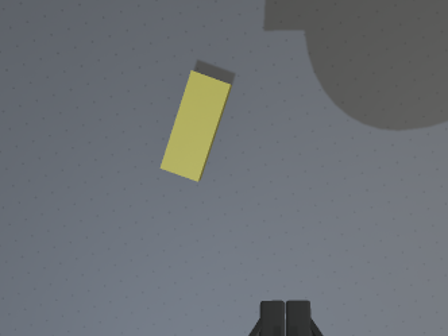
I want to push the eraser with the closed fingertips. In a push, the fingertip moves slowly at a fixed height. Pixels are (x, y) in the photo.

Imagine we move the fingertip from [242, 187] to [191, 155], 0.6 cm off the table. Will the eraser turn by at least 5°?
Yes.
